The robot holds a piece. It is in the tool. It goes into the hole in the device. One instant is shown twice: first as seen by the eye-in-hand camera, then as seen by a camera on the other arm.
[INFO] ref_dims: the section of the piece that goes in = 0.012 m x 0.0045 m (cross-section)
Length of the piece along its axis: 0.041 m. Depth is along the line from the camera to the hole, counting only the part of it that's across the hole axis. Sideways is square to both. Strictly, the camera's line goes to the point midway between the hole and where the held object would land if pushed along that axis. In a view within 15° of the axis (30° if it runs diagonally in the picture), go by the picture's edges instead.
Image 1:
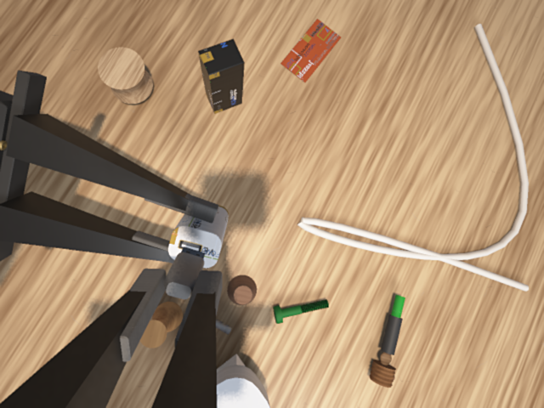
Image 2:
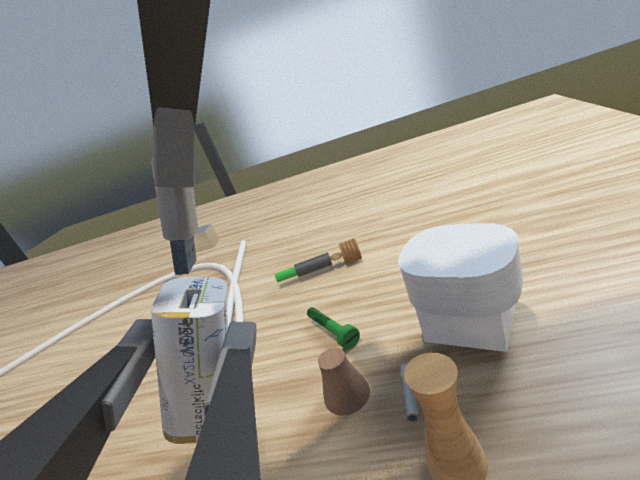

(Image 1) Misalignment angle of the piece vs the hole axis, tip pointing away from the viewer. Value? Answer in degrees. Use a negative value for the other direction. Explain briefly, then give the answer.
If it were straight, the piece would be seen about 28° from end-on
It's seen about 23° from end-on
Its back end leans 28 - 23 = 5° toward the viewer, so its tip points away from the viewer
So: 5

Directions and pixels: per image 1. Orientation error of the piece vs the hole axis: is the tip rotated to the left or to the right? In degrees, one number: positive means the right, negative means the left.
-1

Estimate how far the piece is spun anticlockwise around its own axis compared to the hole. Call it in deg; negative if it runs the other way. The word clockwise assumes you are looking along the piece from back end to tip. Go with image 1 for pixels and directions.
-4

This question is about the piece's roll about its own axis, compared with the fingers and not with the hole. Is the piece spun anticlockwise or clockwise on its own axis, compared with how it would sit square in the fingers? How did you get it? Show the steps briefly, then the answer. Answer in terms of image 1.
Across its tip, its midline runs from [182, 250] to [204, 256]
Square in the fingers, that would run from [181, 253] to [204, 253]
So it's rolled about 17° clockwise
So: Clockwise

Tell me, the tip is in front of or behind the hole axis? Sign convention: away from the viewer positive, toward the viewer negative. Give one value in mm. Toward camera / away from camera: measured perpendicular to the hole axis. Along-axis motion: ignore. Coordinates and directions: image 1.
-2.0

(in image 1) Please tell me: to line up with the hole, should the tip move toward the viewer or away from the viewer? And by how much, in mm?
Away, 2.0 mm

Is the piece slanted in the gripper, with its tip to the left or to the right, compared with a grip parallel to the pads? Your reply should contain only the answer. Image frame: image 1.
Left

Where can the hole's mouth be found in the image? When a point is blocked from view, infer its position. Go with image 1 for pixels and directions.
[190, 246]

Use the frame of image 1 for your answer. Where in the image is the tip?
[193, 253]

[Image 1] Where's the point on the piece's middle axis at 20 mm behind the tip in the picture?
[187, 269]

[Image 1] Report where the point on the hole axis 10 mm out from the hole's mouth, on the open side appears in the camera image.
[186, 254]

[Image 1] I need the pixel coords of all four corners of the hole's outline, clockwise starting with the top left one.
[180, 240], [202, 245], [200, 253], [178, 247]

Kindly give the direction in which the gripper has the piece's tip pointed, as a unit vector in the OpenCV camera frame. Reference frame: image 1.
[-0.09, -0.23, 0.97]

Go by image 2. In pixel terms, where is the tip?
[186, 267]

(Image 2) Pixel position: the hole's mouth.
[190, 298]

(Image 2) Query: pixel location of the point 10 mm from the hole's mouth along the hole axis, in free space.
[189, 271]

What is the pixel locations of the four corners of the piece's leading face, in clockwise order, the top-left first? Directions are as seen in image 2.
[183, 261], [197, 260], [188, 274], [174, 275]

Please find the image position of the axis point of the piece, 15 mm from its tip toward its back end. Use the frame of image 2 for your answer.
[180, 224]

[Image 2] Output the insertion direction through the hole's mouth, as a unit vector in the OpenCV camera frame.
[-0.07, 0.94, 0.34]

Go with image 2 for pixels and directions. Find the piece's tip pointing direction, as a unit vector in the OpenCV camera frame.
[0.01, 0.94, 0.33]

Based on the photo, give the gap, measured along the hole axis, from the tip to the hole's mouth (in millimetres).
9.9 mm

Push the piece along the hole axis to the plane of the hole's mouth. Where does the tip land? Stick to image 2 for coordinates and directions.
[187, 293]

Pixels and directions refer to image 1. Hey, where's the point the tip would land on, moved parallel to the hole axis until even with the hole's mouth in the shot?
[196, 245]

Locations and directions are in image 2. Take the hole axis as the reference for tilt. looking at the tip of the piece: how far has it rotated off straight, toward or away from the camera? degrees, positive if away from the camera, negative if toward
-2°

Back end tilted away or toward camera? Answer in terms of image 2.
away

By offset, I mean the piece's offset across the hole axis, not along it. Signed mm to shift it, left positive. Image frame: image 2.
-0.9 mm
